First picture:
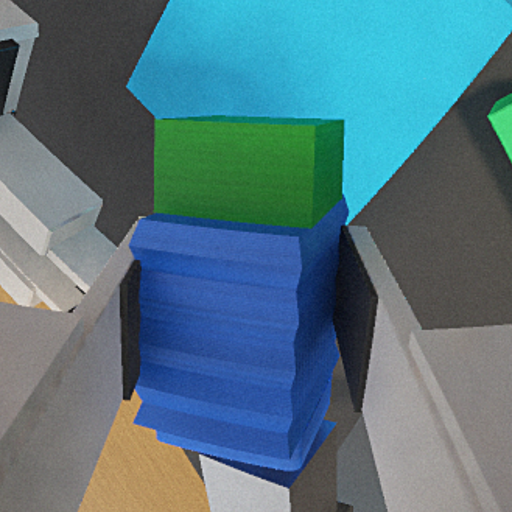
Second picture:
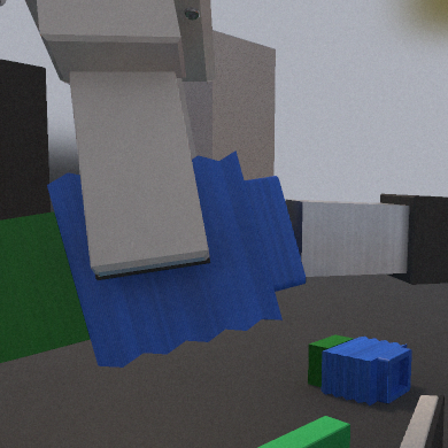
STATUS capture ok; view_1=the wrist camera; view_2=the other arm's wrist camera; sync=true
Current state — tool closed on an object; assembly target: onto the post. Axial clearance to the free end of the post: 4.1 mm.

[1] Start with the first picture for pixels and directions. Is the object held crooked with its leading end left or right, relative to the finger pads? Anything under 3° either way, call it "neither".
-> neither
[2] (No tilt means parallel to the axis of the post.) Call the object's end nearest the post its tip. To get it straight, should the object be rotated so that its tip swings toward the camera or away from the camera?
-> Away from the camera
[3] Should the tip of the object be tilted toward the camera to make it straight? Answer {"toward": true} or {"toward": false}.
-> {"toward": false}
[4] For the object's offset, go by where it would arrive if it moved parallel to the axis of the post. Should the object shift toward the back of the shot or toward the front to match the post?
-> Toward the front
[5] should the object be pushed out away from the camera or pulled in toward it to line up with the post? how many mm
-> pulled in toward the camera, 2.5 mm
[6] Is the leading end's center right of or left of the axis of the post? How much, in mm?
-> 4.2 mm left
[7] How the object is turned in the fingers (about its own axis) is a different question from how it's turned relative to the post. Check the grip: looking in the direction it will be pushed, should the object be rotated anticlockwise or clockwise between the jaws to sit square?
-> It should be rotated anticlockwise between the jaws.
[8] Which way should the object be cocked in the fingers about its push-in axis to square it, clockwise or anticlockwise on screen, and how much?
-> anticlockwise, 18°
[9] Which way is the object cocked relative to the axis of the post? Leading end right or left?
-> Left
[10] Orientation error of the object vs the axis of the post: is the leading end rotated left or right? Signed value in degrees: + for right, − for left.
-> -7
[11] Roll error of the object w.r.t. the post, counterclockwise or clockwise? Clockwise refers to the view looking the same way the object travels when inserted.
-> Counterclockwise
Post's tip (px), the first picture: [269, 439]
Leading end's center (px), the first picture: [247, 422]
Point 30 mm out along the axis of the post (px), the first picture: [259, 335]
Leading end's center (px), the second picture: [282, 236]
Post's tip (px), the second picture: [292, 236]
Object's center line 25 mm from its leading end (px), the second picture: [191, 256]
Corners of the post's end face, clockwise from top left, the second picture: [285, 199], [302, 201], [301, 277], [284, 266]
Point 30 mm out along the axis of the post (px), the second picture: [183, 235]
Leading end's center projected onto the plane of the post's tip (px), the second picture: [296, 236]
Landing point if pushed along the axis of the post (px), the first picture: [249, 434]
